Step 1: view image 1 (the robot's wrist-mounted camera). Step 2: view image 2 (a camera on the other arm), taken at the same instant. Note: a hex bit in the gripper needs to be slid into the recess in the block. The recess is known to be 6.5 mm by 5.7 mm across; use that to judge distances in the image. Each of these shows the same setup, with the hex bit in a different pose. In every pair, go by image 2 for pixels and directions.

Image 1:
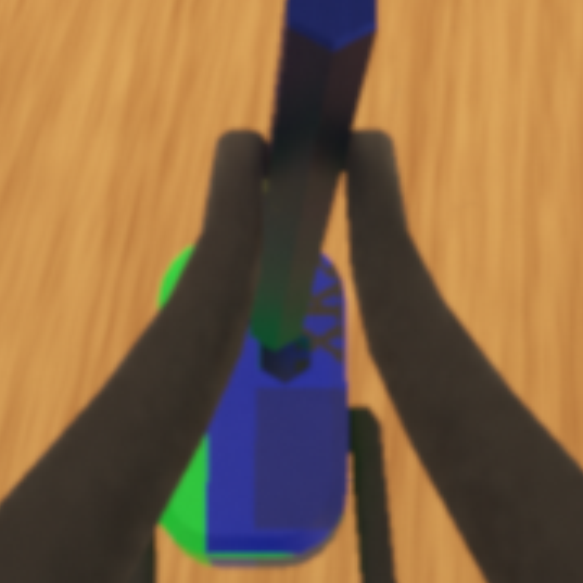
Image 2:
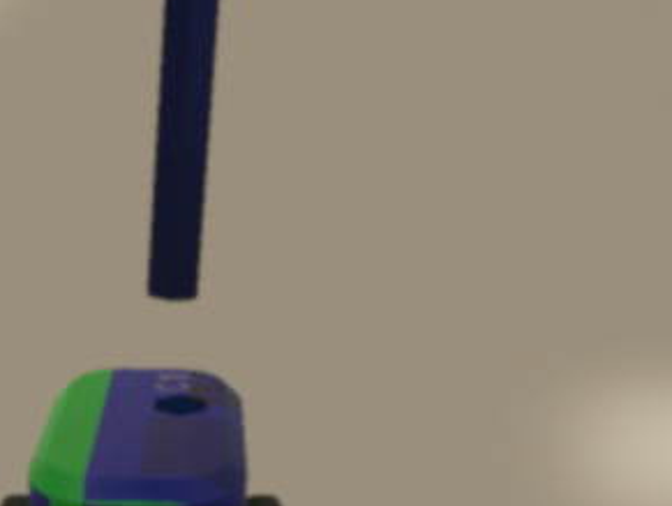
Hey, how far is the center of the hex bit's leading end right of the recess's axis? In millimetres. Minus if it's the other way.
-1

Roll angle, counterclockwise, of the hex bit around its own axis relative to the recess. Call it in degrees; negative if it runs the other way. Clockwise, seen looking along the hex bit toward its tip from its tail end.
0

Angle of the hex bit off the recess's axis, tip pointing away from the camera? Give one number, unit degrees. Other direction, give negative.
-1

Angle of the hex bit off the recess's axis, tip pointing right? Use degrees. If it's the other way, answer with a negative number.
-4

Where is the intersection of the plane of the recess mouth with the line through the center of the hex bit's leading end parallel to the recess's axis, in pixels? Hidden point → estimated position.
(172, 402)

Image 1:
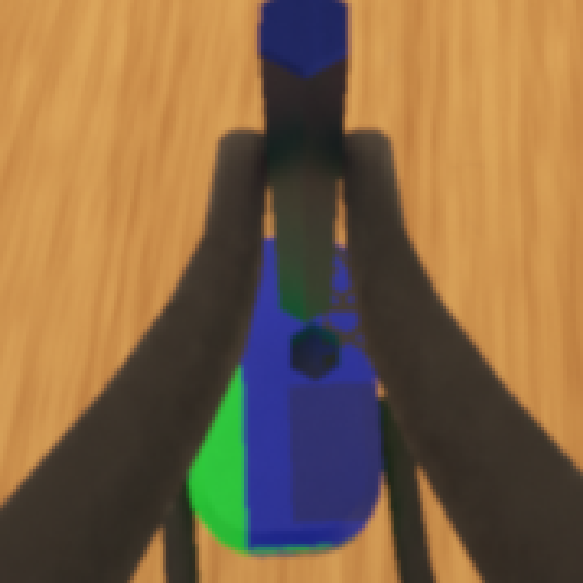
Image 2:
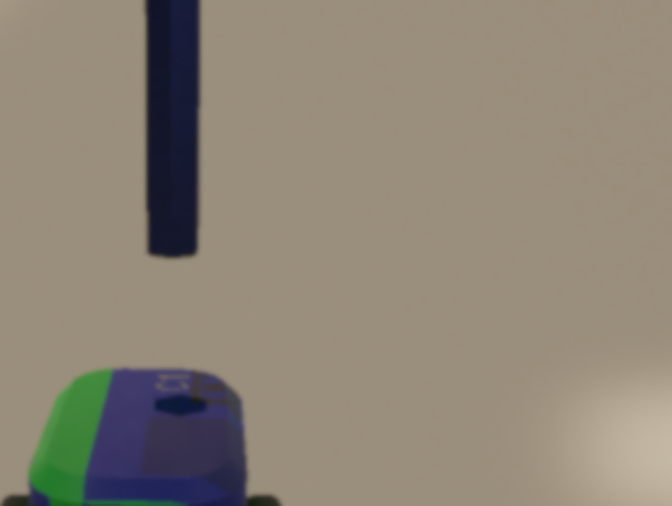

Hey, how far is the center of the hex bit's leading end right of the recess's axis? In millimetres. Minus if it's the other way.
-1

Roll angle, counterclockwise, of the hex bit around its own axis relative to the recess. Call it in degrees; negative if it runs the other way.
-2

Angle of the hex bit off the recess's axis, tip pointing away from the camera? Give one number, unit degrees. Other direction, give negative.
0

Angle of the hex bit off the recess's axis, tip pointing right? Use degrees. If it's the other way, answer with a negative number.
0

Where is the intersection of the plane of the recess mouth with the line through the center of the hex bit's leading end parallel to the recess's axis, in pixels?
(172, 394)

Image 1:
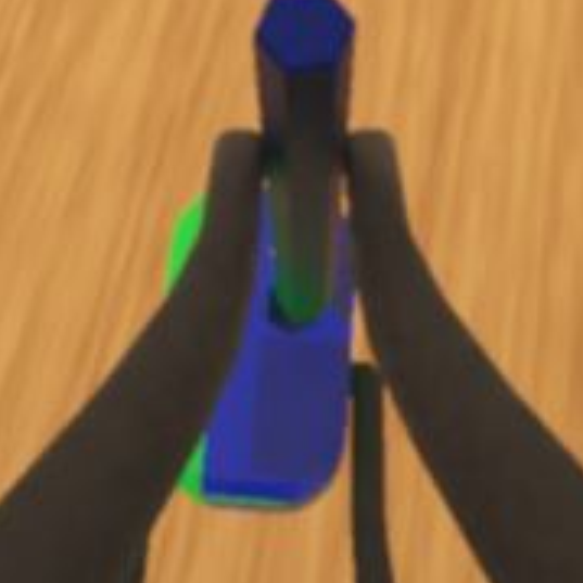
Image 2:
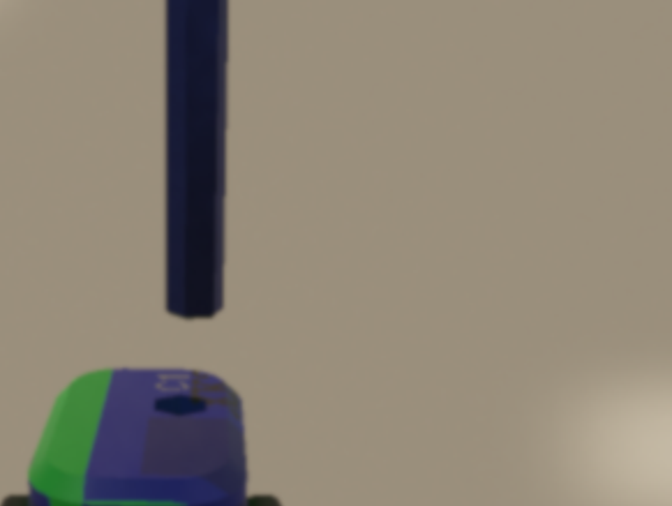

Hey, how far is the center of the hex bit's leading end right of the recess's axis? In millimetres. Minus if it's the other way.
1

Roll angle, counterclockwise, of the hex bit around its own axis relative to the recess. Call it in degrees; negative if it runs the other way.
-18

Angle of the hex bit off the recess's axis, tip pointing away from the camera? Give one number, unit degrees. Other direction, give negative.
0

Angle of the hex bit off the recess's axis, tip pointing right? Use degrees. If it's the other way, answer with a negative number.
0

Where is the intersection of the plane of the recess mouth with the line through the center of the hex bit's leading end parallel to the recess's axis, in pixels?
(193, 407)

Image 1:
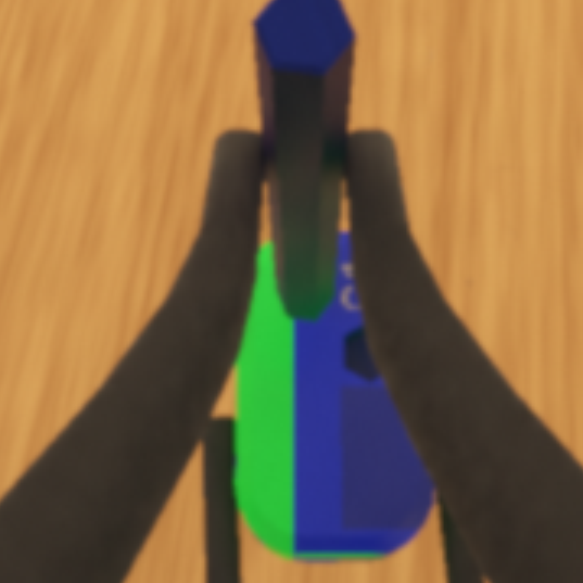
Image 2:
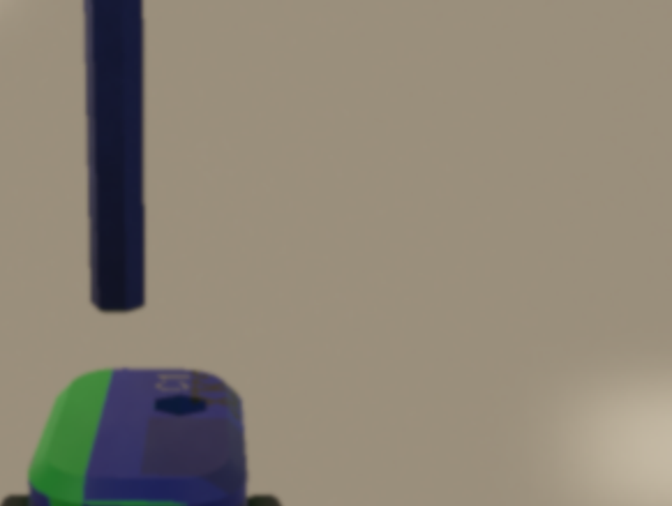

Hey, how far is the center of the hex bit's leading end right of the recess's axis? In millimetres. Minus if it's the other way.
-7

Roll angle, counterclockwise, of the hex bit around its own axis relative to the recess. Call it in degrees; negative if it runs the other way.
22

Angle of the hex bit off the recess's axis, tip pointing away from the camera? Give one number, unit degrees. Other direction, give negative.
0

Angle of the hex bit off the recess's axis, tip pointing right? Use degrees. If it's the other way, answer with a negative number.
0

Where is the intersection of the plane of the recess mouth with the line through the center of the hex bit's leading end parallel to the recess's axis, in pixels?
(119, 390)
